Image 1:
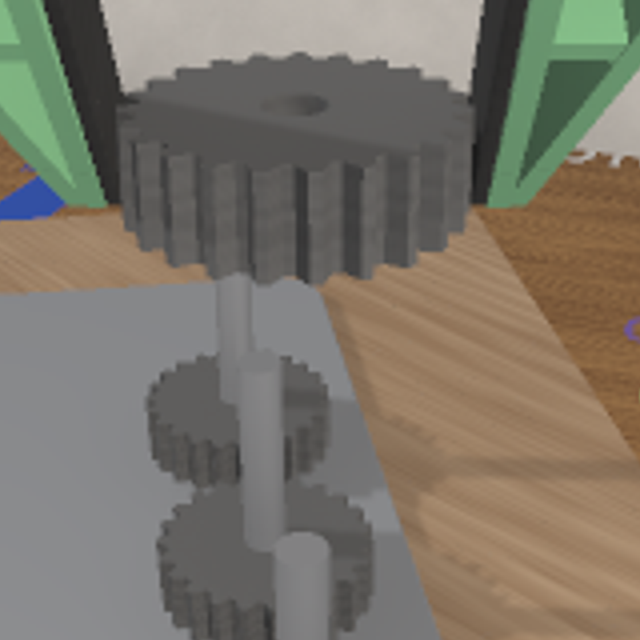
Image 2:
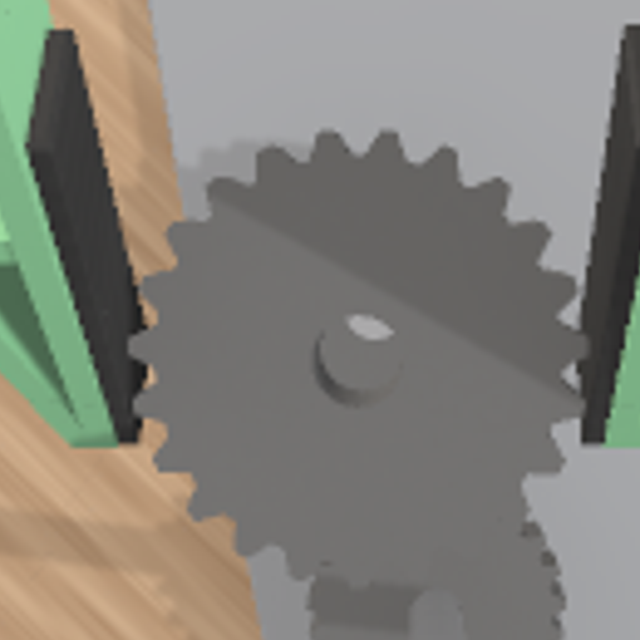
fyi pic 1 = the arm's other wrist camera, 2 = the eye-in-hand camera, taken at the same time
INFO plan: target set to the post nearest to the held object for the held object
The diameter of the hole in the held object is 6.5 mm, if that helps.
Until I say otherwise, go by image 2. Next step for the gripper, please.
It's lined up and straight, so push it straight on.

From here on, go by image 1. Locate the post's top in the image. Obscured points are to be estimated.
(301, 549)

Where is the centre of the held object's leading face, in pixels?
(295, 206)

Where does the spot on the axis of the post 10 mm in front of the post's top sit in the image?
(300, 476)

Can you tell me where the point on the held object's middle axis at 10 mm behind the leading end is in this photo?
(294, 105)

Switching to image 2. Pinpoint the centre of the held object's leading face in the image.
(362, 348)

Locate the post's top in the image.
(374, 309)

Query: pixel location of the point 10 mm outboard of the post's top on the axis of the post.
(372, 316)

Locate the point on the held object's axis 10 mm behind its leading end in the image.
(357, 361)

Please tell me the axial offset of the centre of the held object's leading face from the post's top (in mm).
41.2

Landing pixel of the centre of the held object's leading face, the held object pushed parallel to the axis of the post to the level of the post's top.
(375, 310)

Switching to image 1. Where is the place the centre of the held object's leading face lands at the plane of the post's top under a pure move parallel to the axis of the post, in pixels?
(301, 548)
